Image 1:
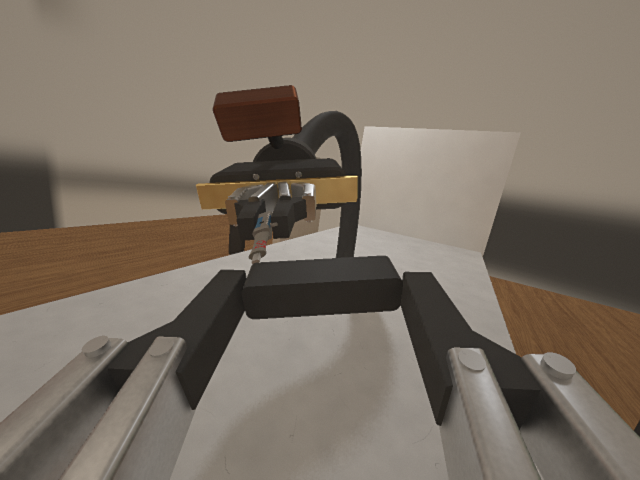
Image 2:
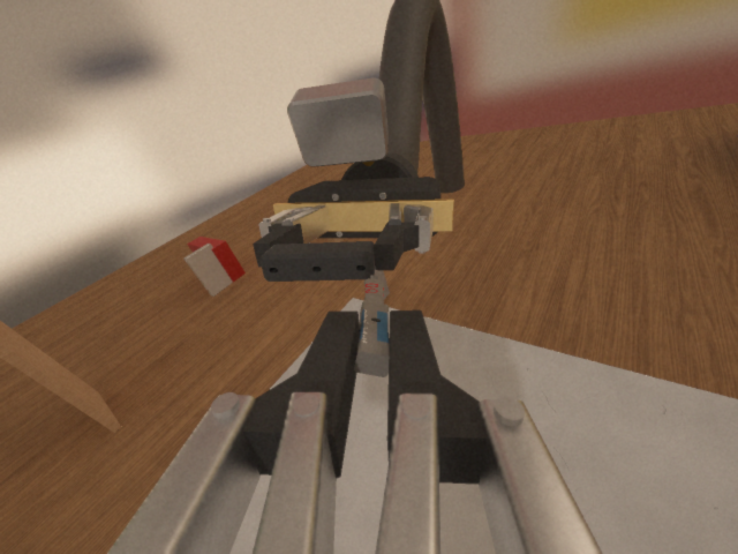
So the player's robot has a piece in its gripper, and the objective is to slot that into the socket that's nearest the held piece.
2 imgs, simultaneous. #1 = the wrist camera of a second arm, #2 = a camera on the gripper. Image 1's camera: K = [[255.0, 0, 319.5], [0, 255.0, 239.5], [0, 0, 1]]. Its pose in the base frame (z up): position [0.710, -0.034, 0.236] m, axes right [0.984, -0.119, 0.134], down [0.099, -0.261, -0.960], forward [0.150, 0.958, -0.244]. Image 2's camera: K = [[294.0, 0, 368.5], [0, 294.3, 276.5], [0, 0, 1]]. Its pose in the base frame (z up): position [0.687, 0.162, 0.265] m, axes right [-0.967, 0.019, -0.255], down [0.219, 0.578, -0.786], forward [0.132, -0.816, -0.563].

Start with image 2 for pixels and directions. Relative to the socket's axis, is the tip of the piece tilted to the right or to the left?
Left
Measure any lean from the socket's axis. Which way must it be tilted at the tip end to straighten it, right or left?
right
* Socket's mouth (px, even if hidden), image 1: [268, 275]
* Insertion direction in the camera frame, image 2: [0.08, -0.42, 0.90]
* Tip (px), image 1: [255, 262]
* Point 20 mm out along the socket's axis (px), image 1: [274, 250]
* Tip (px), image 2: [374, 277]
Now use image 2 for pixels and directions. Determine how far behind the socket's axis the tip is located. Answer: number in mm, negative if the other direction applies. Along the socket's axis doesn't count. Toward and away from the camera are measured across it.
-2
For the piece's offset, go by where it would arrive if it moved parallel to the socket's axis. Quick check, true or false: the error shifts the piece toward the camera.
True
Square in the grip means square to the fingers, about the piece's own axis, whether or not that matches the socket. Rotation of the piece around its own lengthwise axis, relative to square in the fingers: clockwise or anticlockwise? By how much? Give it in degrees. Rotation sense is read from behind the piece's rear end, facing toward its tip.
Hard to tell from this view: somewhere between 23 degrees clockwise and 5 degrees anticlockwise. I'd look again from closer, or from another side.
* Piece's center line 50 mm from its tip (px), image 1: [266, 218]
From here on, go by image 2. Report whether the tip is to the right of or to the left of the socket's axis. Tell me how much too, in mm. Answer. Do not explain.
Right, 6 mm
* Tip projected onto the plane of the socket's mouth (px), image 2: [376, 267]
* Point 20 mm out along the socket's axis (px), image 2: [355, 289]
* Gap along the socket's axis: 10 mm
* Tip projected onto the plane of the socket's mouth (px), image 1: [250, 276]
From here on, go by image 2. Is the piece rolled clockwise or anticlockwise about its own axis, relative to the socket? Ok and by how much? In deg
Can't tell exactly from this view: somewhere between 21 degrees clockwise and 7 degrees anticlockwise. I'd look again from closer, or from another side.
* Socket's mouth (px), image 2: [360, 268]
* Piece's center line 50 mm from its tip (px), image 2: [372, 362]
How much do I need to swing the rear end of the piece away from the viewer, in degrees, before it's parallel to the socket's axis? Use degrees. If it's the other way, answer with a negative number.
1
